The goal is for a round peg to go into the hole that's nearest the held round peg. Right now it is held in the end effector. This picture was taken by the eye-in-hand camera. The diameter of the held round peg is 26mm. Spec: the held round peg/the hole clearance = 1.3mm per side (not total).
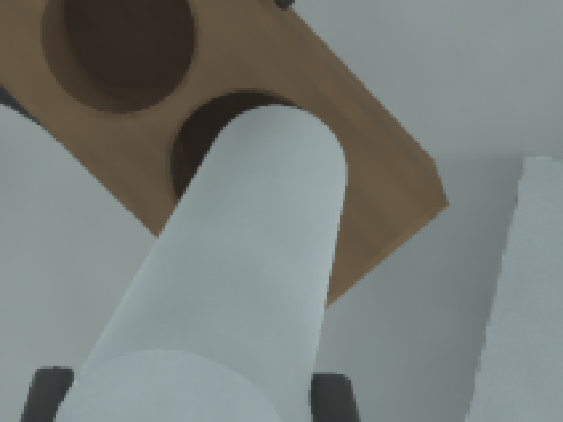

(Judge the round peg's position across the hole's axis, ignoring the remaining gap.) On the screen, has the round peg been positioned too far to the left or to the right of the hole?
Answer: It has been positioned too far to the right.
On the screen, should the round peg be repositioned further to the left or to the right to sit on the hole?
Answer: It should be repositioned further to the left.
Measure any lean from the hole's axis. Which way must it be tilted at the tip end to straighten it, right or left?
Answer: left
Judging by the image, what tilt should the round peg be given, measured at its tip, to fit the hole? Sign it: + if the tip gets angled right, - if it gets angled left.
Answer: -4°
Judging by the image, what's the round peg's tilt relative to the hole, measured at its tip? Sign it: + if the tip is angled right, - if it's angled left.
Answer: 4°
